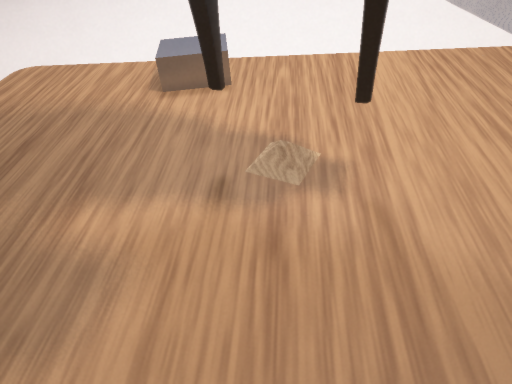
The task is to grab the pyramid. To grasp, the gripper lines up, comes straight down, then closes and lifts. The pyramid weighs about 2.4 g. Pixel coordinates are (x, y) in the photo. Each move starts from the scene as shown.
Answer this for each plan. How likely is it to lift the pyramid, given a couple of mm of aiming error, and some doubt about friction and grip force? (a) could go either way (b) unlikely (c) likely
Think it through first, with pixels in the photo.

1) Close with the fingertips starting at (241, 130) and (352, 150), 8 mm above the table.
Way in: clear.
Between the pads: nothing. They close 1 mm to the side of it.
Answer: b

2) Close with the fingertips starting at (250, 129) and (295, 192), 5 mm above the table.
Way in: clear.
The fingers overlap it by 5 mm from their tips.
They meet a corner or a slope.
That's too steep for friction to hold.
Answer: b
